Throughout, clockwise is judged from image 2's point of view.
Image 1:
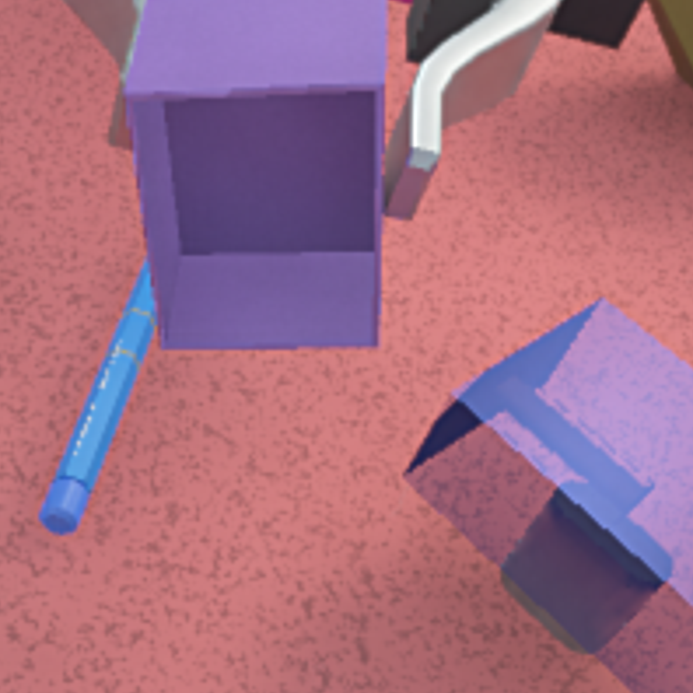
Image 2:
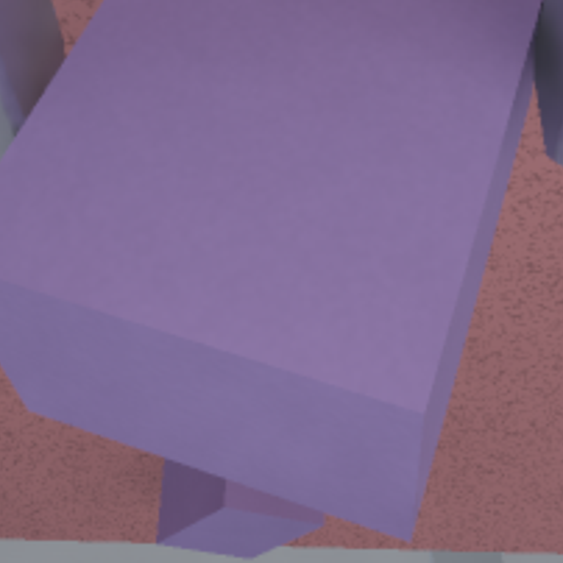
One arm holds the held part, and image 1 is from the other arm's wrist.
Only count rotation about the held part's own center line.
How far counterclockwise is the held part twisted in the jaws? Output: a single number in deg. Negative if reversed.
-18

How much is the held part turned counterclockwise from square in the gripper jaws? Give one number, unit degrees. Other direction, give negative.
-18
